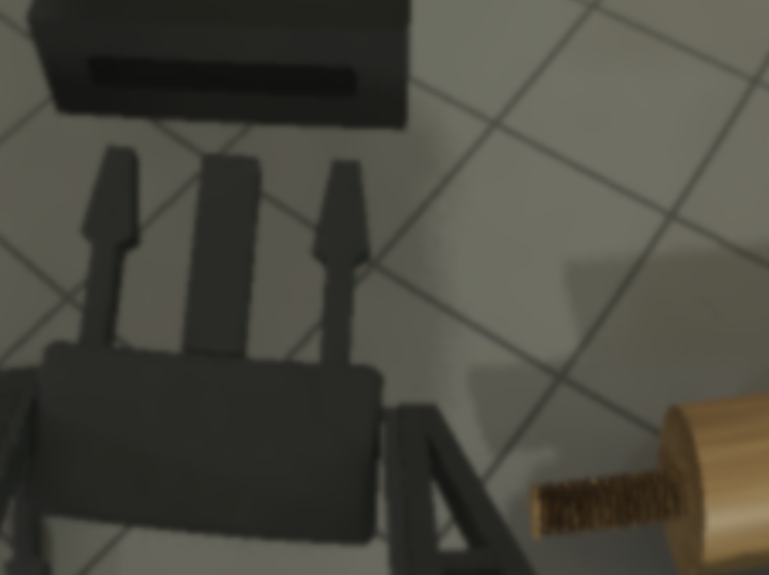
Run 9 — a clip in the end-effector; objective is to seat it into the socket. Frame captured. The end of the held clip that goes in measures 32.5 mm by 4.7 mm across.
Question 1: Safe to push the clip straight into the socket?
No. Tilt the clip's back end 3° to the left and 15° toward the viewer, pivoting on its leading end. Shift the clip 3.2 mm to the left and 1.5 mm away from the viewer. Then slide it straight in.

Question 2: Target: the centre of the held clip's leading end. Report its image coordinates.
[233, 160]

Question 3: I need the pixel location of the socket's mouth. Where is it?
[220, 77]

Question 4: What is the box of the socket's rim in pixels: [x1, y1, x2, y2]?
[84, 55, 357, 97]

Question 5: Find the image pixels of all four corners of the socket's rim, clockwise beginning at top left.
[84, 55], [356, 66], [357, 97], [93, 86]

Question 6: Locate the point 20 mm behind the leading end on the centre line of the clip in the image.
[216, 330]

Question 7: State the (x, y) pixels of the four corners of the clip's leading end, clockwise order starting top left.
[105, 144], [360, 160], [360, 174], [113, 159]

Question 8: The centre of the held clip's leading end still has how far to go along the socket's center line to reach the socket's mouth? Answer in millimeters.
13.2 mm

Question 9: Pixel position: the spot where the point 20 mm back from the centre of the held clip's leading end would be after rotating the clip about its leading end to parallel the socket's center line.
[209, 313]

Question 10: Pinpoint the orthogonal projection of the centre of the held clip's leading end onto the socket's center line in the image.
[204, 163]

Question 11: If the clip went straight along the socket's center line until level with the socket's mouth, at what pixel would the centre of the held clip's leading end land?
[246, 73]
